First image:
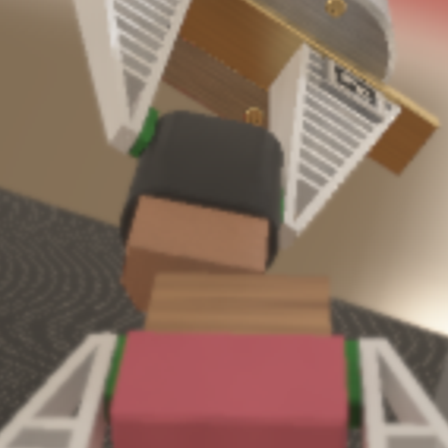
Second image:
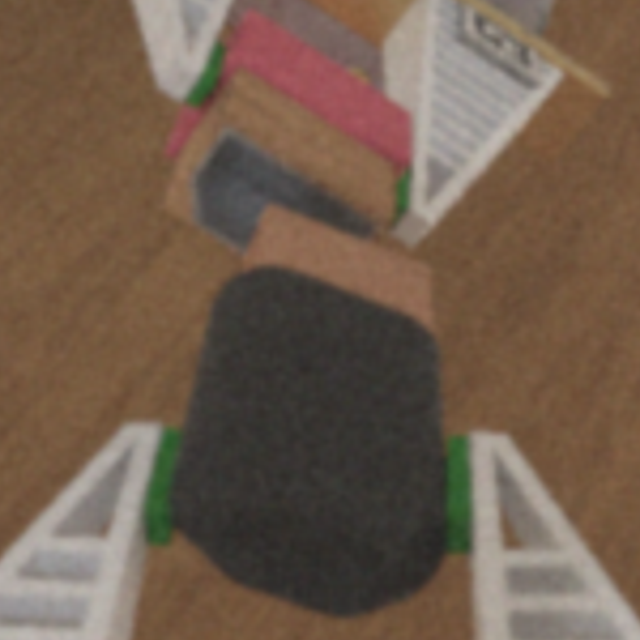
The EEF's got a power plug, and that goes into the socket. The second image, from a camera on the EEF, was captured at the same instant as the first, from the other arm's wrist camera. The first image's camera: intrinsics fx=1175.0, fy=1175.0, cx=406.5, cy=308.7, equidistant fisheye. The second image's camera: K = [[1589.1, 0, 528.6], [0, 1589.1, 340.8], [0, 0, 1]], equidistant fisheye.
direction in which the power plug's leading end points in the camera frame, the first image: [0.07, 0.52, -0.85]
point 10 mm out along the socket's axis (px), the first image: (246, 281)
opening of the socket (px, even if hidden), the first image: (242, 317)
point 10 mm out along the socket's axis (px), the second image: (268, 254)
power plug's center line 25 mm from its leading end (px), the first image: (203, 212)
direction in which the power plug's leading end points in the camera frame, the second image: [-0.06, -0.49, 0.87]
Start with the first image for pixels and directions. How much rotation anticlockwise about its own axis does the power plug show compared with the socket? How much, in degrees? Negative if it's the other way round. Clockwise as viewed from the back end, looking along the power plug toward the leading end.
11
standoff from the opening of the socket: 6.6 mm
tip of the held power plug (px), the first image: (189, 289)
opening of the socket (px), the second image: (275, 216)
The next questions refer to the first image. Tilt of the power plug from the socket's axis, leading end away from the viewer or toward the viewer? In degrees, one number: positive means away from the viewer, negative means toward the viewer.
0
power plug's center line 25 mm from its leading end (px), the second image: (320, 384)
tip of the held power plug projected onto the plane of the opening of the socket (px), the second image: (335, 248)
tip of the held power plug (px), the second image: (332, 273)
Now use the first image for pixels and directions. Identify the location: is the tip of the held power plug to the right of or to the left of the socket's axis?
left
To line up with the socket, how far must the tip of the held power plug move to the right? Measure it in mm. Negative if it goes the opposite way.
8.1
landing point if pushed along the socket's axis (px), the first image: (185, 312)
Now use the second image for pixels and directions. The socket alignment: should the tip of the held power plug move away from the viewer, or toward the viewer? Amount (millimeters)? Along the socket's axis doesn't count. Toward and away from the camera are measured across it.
toward, 3.0 mm
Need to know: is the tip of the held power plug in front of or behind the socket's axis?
behind
